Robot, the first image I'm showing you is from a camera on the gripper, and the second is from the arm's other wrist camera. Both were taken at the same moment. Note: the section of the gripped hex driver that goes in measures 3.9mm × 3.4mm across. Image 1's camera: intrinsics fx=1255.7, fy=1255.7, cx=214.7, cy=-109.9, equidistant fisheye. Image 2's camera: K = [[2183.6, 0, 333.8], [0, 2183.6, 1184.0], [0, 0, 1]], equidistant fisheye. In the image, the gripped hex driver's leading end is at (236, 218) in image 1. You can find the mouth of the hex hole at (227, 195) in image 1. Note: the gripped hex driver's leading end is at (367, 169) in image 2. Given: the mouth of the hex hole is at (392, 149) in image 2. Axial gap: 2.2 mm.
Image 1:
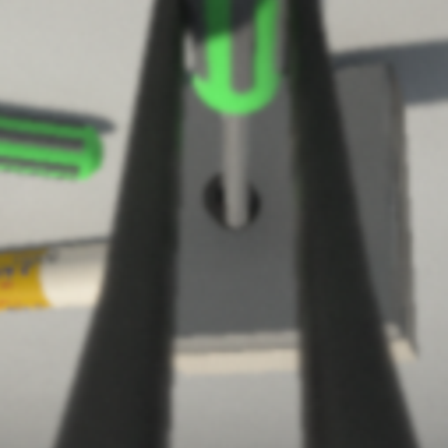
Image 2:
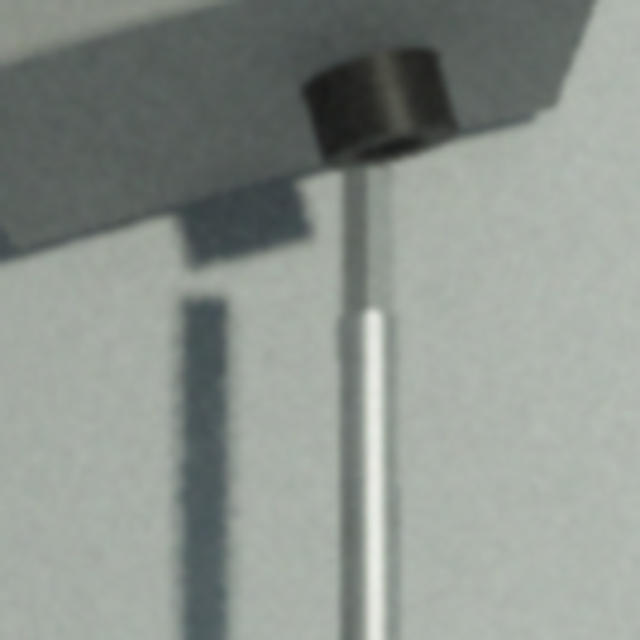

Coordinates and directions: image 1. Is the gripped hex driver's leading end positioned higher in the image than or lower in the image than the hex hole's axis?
Lower
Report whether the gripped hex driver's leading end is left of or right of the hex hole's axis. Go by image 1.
Right
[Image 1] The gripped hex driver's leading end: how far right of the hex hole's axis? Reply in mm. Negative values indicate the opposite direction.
2
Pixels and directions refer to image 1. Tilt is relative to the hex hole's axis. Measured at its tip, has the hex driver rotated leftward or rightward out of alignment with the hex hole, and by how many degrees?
Leftward, 15°
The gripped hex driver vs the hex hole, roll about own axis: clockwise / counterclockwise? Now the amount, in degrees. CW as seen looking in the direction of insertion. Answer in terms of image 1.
Can't tell exactly from this view: probably between 16° clockwise and 25° counterclockwise. A closer look or another angle would help.
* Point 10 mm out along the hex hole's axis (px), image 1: (212, 175)
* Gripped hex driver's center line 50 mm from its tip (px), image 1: (236, 105)
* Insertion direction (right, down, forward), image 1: [0.27, 0.55, 0.79]
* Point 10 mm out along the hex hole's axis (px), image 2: (431, 285)
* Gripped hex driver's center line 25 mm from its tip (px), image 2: (369, 543)
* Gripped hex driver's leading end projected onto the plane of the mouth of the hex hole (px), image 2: (358, 139)
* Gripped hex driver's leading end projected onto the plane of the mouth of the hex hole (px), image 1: (239, 222)
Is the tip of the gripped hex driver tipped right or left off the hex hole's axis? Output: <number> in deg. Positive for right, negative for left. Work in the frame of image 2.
15
